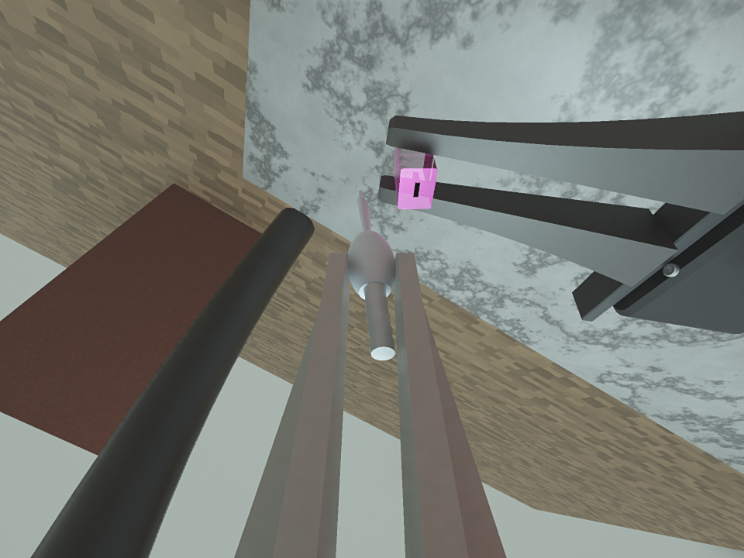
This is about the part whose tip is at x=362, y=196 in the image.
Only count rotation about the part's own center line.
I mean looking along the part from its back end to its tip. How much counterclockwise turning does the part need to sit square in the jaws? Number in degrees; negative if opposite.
-14
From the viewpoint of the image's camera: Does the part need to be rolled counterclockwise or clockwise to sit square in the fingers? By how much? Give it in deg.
14° clockwise
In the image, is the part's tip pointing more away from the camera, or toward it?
away
